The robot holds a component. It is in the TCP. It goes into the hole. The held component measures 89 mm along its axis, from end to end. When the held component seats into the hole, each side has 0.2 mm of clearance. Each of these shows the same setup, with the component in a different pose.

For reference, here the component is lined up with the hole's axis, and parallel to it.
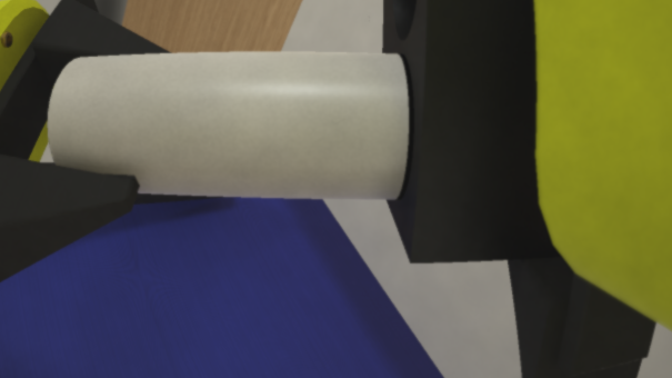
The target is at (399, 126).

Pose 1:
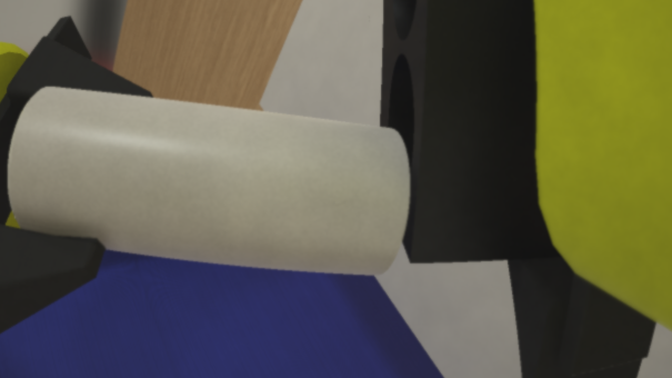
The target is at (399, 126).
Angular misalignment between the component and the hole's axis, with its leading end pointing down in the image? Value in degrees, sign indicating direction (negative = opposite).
6
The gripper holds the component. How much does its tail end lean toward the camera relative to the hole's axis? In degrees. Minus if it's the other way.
11
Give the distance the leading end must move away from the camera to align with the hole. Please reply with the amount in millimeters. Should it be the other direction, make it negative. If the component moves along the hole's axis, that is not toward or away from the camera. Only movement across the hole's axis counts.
1.6

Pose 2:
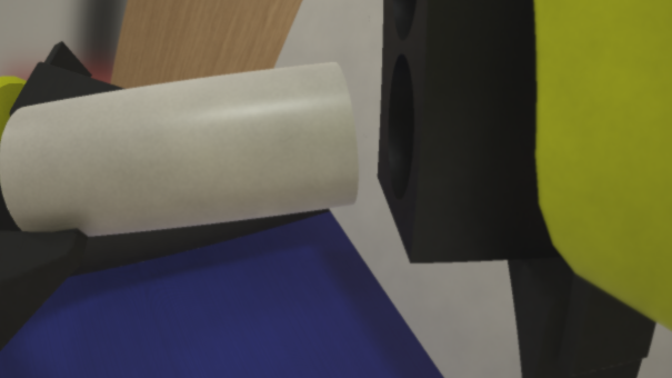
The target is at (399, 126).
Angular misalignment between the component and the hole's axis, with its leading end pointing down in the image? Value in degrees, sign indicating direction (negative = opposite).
-8
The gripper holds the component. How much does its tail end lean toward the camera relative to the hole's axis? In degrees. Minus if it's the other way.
7
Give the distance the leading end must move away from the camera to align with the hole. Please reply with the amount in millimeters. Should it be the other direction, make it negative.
-2.1

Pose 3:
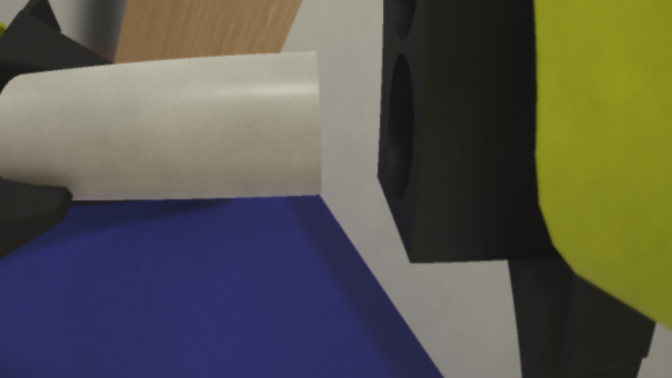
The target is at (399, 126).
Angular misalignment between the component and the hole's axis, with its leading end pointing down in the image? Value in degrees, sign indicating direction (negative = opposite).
-3
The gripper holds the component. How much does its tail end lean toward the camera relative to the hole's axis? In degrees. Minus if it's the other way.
2
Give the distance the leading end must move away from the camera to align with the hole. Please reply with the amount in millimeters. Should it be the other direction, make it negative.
-3.2

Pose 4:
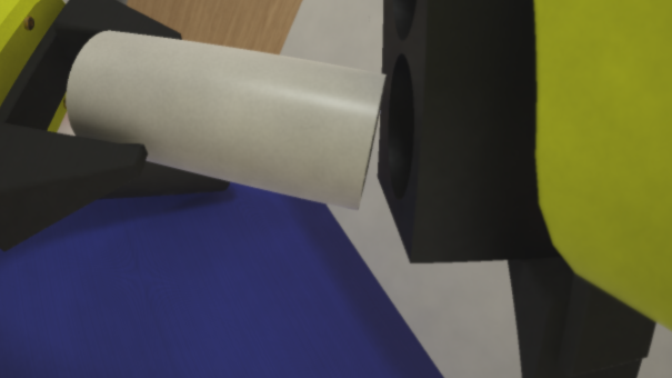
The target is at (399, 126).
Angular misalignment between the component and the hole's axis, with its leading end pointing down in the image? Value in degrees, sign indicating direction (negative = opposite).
11
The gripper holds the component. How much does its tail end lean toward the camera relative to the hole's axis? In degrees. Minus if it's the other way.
-8
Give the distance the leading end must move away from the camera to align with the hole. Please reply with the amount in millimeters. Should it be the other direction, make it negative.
-6.0

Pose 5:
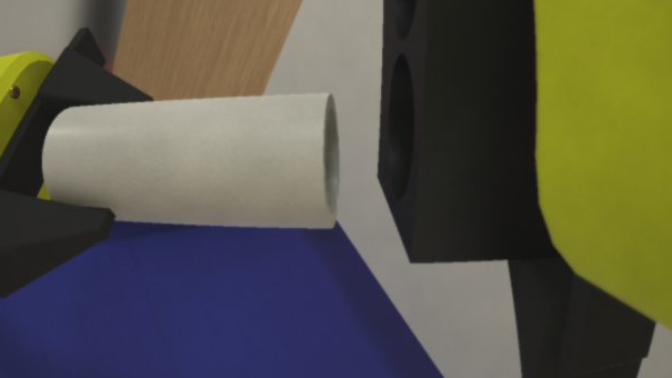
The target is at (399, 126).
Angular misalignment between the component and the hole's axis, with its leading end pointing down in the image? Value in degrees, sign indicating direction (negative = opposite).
-2
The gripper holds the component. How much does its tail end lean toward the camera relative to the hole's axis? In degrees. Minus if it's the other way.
-8
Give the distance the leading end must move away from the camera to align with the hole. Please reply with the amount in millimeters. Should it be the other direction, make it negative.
-10.0

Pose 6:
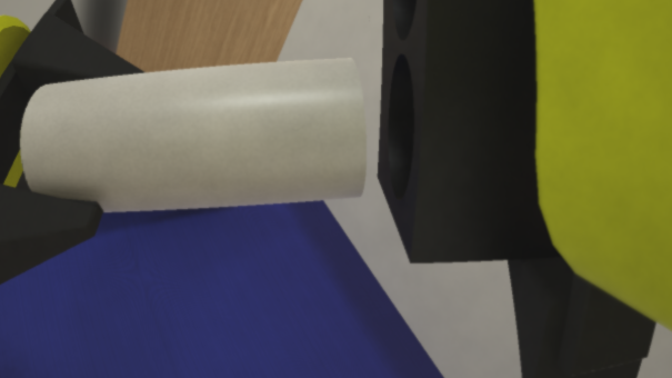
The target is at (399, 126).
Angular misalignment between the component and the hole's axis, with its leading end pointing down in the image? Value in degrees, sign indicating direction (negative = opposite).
-5
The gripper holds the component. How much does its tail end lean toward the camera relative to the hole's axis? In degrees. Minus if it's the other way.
4
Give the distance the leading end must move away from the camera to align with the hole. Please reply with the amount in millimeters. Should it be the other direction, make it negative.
-5.8

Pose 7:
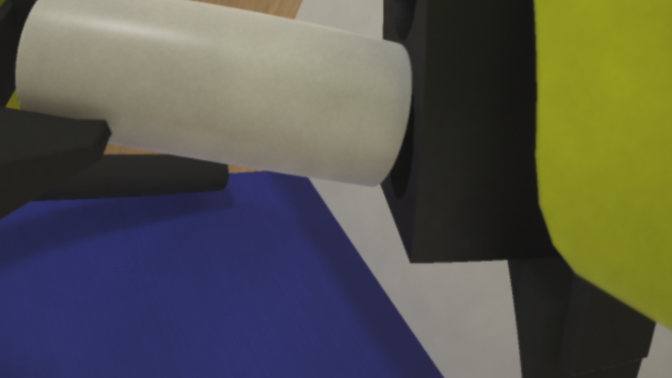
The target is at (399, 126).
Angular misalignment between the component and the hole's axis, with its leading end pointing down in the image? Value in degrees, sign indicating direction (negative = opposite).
9
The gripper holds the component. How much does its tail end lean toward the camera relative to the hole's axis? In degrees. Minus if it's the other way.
11
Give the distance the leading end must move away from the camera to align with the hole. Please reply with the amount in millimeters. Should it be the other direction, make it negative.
0.6
